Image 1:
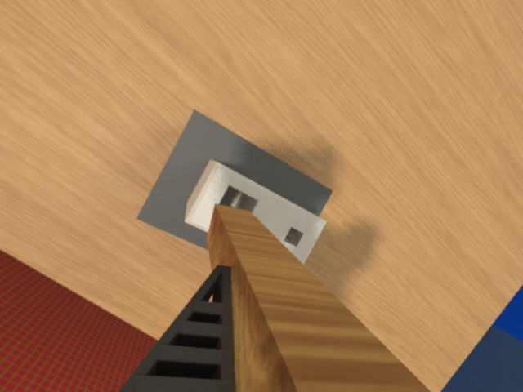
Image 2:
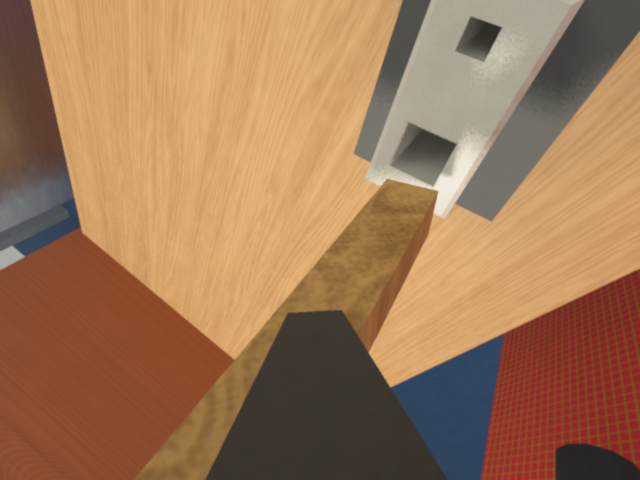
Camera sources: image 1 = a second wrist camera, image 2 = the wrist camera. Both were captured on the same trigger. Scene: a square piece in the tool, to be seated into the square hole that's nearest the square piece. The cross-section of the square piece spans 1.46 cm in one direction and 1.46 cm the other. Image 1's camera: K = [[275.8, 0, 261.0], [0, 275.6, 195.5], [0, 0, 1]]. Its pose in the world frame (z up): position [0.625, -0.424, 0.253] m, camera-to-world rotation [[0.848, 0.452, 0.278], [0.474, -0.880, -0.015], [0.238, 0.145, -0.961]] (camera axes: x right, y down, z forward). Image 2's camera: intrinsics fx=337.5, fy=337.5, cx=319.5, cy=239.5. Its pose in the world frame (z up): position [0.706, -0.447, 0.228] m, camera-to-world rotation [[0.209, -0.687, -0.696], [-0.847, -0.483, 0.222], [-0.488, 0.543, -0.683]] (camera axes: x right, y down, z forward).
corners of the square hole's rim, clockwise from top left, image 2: (408, 123), (456, 144), (432, 187), (389, 166)
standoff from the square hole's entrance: 22.0 mm
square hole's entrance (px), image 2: (420, 156)
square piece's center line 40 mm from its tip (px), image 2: (350, 295)
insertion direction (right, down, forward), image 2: [0.49, -0.54, 0.68]
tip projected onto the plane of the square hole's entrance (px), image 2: (429, 174)
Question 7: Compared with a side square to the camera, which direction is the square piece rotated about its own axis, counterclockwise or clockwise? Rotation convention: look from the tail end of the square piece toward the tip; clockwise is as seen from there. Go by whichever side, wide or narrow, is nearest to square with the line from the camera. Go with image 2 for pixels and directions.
counterclockwise
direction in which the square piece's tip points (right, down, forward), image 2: [0.49, -0.54, 0.68]
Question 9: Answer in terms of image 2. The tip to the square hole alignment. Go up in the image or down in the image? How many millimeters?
up, 5.7 mm
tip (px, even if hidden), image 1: (228, 223)
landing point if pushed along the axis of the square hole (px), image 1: (222, 213)
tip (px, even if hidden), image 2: (409, 205)
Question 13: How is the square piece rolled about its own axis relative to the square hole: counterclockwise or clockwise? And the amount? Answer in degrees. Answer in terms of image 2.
counterclockwise, 14.6 deg
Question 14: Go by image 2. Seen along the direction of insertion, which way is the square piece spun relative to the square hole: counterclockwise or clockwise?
It's spun counterclockwise.
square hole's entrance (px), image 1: (235, 207)
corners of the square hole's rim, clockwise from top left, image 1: (229, 185), (258, 200), (242, 229), (213, 215)
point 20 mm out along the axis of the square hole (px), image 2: (401, 182)
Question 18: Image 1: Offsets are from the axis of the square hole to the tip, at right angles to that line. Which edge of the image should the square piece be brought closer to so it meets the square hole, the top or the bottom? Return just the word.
top
